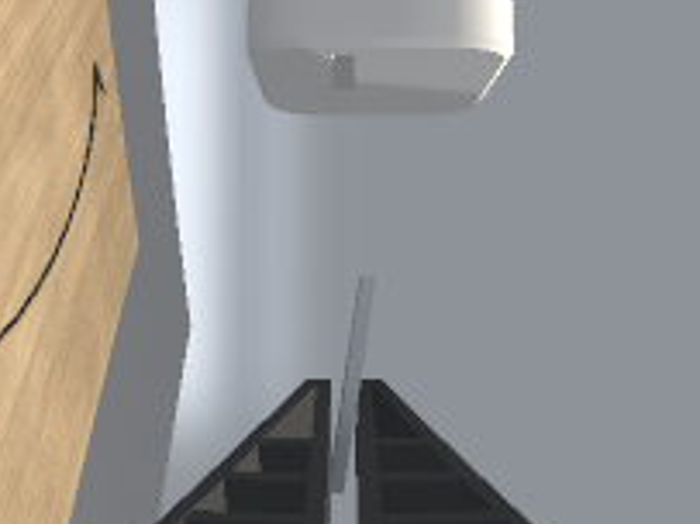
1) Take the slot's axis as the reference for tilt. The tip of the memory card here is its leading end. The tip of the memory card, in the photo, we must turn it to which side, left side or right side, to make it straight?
left
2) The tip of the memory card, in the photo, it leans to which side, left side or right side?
right
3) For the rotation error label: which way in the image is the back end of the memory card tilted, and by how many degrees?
Left, 8°
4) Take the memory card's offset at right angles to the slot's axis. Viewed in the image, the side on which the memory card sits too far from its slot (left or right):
Right
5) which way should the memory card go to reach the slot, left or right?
left
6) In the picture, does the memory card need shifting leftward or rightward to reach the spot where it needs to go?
It needs shifting leftward.
